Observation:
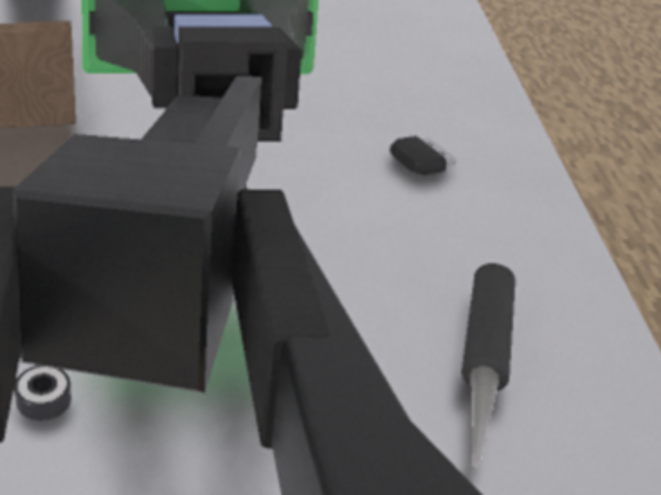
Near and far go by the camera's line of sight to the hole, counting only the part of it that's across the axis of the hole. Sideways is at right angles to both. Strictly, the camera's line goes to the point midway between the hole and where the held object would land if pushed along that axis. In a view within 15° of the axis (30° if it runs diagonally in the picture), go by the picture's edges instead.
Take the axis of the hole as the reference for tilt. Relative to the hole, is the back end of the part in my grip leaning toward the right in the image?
No

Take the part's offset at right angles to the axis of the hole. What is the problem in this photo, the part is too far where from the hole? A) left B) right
A

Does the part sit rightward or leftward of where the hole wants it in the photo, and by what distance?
Leftward, 6.6 mm

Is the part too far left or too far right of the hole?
left
